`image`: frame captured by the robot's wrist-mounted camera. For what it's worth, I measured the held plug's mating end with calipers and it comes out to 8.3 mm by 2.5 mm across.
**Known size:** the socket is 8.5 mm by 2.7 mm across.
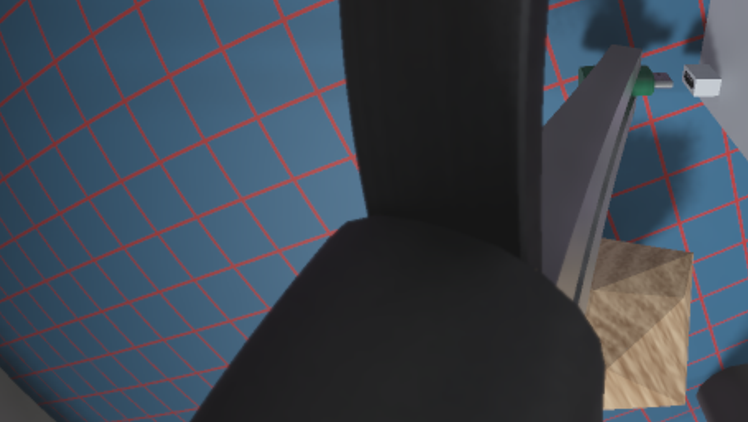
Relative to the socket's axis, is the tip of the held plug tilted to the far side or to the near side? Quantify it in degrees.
0°
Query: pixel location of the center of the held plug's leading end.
[669, 80]
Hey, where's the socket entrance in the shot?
[688, 79]
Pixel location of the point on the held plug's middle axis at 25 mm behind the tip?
[595, 80]
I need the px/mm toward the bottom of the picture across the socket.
3.0
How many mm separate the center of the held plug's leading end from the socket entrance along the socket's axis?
6.9 mm
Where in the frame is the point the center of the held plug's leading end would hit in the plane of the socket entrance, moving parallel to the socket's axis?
[688, 80]
